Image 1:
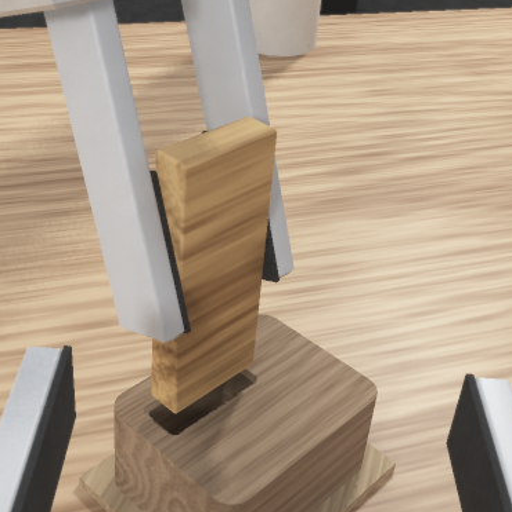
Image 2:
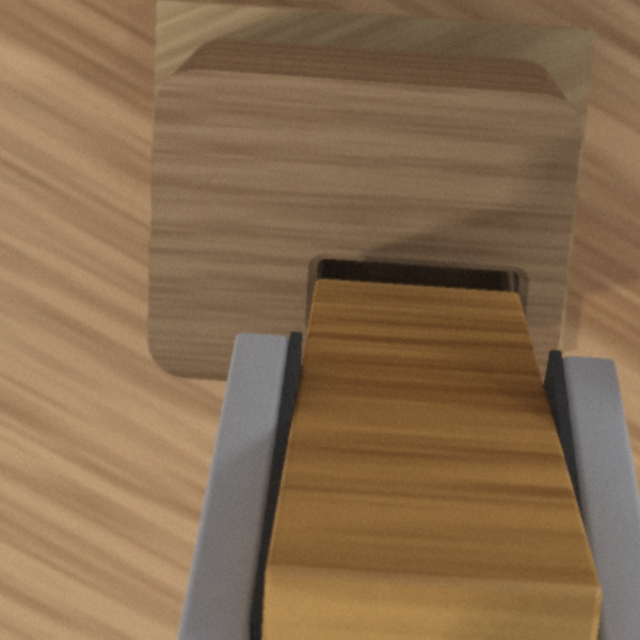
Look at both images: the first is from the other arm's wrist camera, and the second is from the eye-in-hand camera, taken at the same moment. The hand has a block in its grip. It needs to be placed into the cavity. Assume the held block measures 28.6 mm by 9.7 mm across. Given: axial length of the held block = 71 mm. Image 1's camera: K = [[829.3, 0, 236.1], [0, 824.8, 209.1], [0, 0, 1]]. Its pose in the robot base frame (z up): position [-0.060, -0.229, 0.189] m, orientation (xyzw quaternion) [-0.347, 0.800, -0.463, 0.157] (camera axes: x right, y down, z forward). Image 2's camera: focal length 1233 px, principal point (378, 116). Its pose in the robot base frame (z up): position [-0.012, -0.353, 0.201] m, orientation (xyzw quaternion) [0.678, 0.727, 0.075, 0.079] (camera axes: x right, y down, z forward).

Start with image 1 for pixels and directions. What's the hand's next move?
It's lined up and straight, so push it straight in.
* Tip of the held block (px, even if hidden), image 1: (203, 379)
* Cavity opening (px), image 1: (202, 394)
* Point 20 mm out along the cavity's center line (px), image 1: (206, 336)
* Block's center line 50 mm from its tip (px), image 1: (213, 220)
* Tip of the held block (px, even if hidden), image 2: (415, 316)
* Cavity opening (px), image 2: (416, 302)
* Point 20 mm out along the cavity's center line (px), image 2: (419, 358)
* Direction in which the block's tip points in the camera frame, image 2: [0.01, -0.22, 0.98]
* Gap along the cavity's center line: 4.9 mm
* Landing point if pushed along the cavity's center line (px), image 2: (414, 303)
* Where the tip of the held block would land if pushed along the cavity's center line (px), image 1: (202, 393)
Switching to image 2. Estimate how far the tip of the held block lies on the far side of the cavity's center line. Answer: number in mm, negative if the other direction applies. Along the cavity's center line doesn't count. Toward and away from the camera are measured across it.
0.2
